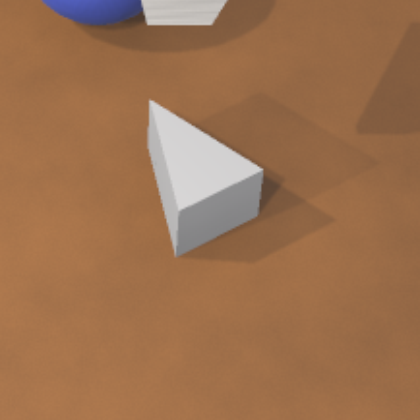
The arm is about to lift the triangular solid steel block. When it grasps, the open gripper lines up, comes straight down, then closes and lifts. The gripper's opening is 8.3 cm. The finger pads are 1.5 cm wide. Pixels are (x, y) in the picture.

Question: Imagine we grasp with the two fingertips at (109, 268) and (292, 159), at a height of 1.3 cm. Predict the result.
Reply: It's held firmly, and lifts cleanly.
